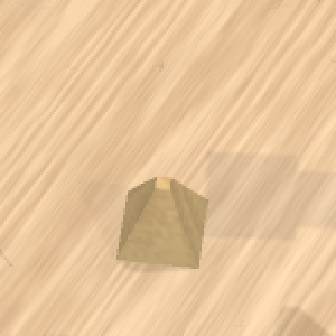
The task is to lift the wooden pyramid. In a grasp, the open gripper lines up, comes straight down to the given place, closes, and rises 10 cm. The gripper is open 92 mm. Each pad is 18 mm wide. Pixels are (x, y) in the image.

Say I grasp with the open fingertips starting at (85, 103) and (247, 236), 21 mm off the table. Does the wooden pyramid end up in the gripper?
No.
